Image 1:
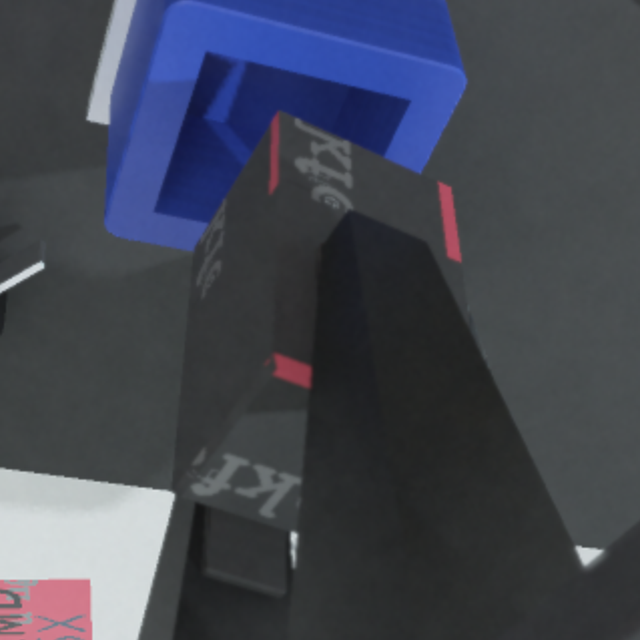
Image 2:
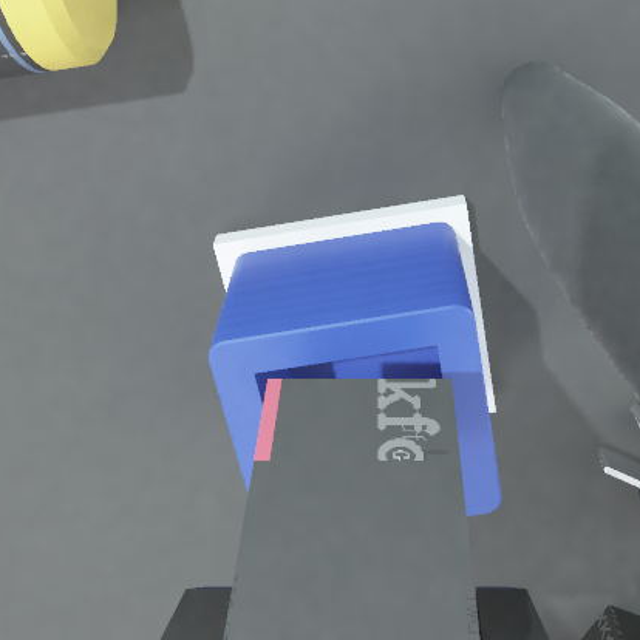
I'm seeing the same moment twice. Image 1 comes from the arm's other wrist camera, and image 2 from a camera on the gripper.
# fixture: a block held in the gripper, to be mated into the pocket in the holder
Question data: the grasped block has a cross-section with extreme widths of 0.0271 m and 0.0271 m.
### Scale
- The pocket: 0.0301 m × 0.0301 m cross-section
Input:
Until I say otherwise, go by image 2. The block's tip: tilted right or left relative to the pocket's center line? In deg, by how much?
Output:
right, 1 deg
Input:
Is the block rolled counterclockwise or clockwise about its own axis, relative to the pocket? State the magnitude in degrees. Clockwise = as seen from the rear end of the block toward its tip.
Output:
clockwise, 10 deg
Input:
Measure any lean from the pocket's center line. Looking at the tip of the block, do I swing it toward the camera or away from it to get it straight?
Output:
Away
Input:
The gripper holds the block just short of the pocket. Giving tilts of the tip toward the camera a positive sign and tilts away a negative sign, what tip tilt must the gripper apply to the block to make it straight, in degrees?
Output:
-5°
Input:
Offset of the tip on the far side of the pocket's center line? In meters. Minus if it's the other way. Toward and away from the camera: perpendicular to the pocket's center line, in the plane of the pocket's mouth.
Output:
-0.006
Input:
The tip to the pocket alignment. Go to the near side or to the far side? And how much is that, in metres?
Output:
far side, 0.006 m
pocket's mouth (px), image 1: x=277, y=158
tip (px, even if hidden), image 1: x=319, y=214
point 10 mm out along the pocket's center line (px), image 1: x=282, y=204
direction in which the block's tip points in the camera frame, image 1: [0.00, -0.72, 0.70]
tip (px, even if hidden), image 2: x=360, y=441
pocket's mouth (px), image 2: x=361, y=433
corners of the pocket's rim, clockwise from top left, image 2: x=254, y=373, x=437, y=345, x=461, y=489, x=292, y=513
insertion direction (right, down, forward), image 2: [-0.02, -0.39, 0.92]
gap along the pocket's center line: 0.009 m
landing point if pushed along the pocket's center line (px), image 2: x=360, y=403
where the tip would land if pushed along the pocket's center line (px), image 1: x=314, y=171
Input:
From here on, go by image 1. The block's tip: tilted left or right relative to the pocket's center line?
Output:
right
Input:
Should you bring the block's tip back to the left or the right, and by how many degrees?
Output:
The left, 4°
